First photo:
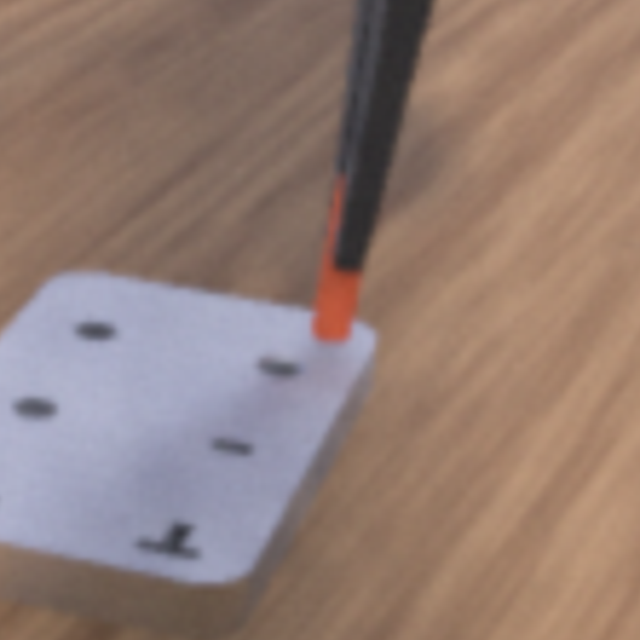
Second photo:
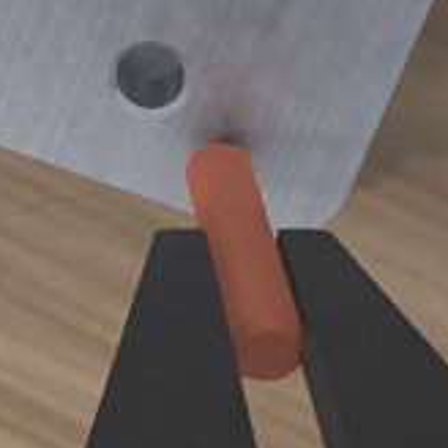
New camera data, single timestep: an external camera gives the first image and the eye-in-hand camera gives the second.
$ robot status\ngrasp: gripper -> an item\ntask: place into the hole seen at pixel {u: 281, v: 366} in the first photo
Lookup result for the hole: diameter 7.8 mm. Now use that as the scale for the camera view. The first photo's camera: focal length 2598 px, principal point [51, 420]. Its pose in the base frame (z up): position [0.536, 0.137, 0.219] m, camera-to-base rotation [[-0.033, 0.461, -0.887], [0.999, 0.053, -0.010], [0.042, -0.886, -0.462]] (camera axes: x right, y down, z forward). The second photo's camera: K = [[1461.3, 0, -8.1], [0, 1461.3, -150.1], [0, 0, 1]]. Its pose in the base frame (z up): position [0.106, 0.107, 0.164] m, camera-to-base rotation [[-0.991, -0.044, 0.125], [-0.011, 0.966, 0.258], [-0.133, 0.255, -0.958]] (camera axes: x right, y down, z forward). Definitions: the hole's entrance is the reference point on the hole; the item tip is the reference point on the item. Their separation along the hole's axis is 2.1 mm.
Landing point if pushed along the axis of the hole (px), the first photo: [328, 349]
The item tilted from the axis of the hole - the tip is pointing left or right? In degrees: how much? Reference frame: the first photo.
4.6° left
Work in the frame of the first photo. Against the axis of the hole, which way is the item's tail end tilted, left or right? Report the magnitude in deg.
4.6° right
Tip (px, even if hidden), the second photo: [217, 167]
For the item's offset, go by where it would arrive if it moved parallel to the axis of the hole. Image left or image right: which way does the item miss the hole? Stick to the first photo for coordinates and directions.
Image right
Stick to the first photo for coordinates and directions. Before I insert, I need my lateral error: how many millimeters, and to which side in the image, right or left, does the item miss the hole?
8.3 mm, right
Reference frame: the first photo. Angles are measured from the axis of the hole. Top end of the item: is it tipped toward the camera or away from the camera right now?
away
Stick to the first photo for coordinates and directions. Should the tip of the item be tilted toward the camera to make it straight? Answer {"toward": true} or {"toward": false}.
{"toward": false}
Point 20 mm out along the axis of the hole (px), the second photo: [144, 161]
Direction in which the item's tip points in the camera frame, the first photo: [-0.14, 0.93, 0.34]
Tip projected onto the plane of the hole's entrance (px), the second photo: [217, 158]
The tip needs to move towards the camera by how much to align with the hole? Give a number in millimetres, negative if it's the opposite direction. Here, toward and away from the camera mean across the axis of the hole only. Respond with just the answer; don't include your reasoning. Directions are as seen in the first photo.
8.8
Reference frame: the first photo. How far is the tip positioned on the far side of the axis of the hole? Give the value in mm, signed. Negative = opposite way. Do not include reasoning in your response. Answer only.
8.8
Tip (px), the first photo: [329, 339]
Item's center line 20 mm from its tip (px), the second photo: [246, 278]
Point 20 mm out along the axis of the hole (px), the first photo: [290, 266]
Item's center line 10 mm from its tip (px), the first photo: [338, 288]
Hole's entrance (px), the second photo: [150, 80]
